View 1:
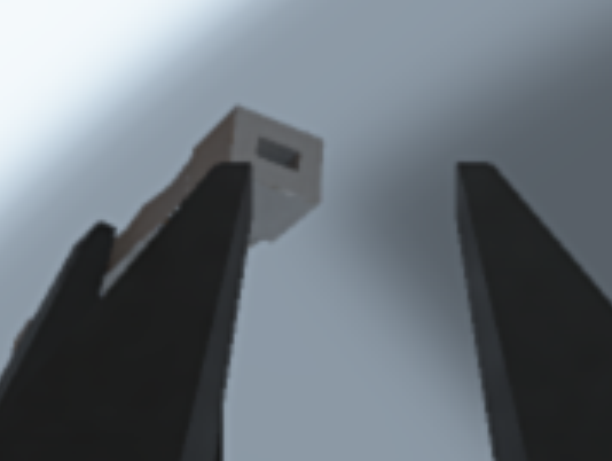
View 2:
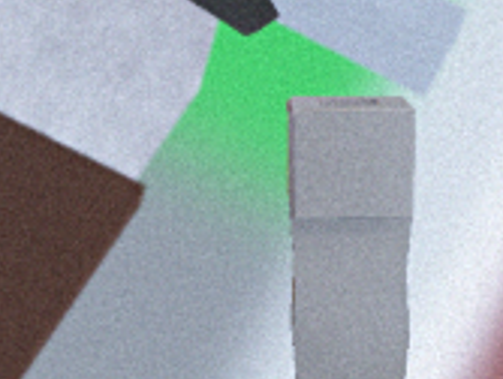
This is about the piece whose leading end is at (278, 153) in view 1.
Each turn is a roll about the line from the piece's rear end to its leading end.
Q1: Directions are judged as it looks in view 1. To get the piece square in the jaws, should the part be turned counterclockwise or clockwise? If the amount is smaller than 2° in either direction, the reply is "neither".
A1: clockwise
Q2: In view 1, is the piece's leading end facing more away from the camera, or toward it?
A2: toward
